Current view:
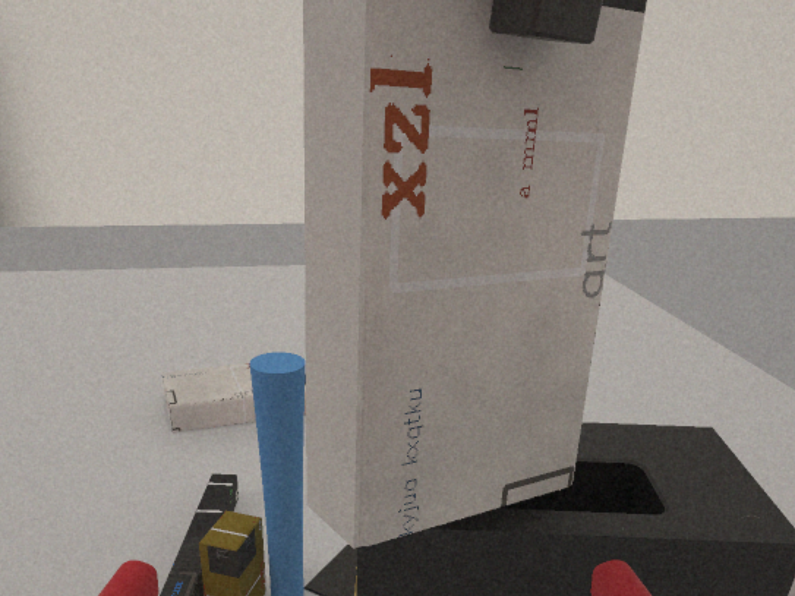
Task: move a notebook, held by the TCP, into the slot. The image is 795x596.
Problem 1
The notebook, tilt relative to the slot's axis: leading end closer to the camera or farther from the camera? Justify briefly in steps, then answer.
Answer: Leading end at (446, 493)
50 mm back along its center line: (463, 279)
If it were straight, that would be at (465, 285)
The difference has a component of 7.3 px farther from the camera
At about 1.43 px/mm, that's 7.3 / 1.43 = 5.1 mm
Its rear end leans asin(5.1 / 50) = 6° that way, so its leading end points closer to the camera
So: closer

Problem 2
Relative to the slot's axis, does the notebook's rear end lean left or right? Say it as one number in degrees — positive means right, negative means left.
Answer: -1

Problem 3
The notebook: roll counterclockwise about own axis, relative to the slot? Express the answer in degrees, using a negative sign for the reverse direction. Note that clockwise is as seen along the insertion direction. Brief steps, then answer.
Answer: Across its leading end, its midline runs from (329, 525) to (544, 467)
Matched to the slot, that would run from (313, 488) to (580, 499)
So it's rolled about 33° counterclockwise
So: 33

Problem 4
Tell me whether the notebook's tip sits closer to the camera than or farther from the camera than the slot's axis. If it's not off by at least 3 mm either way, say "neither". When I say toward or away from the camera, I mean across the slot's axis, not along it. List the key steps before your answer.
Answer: Leading end at (446, 493), slot at (526, 480)
Gap along the axis ≈ 2.8 mm
Pushed straight in, it lands at (445, 503)
Its miss has a component of 33.2 px closer to the camera
Scale that way ≈ 2.18 px/mm
Offset = 33.2 / 2.18 = 15.2 mm
So: closer

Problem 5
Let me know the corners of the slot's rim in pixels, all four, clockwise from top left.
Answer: (399, 451), (640, 461), (670, 513), (398, 502)

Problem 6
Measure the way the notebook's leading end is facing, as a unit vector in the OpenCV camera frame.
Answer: [-0.03, 0.92, 0.39]

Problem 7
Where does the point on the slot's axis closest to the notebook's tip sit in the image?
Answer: (527, 471)
